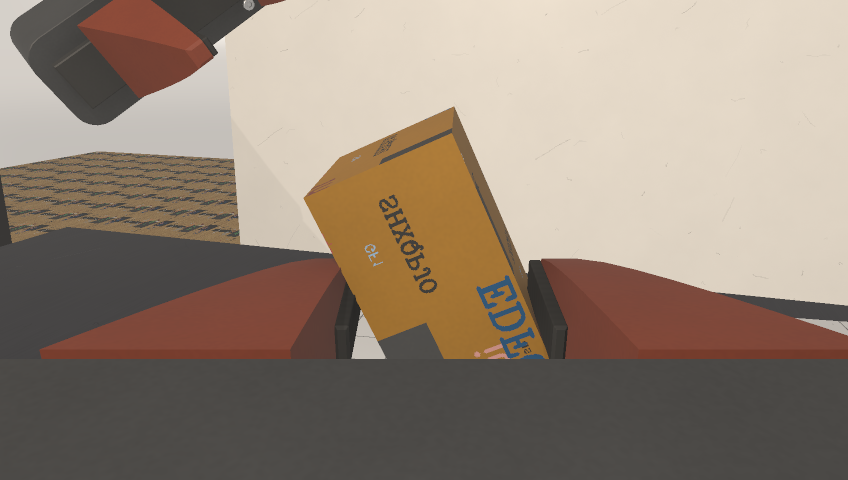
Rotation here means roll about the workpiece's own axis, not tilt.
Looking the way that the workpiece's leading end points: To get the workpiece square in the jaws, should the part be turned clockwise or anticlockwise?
clockwise
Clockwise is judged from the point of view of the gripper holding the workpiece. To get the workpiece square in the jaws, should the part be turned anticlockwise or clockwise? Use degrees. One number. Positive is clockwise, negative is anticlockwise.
24
